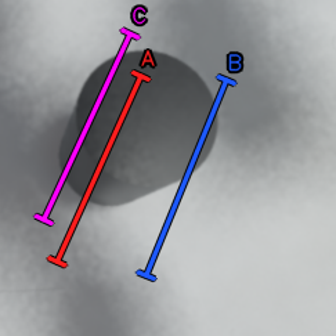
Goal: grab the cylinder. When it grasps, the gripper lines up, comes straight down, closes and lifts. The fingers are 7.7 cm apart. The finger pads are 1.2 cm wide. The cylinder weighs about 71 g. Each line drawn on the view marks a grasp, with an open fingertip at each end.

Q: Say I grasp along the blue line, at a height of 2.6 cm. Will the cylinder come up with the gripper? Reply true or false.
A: false
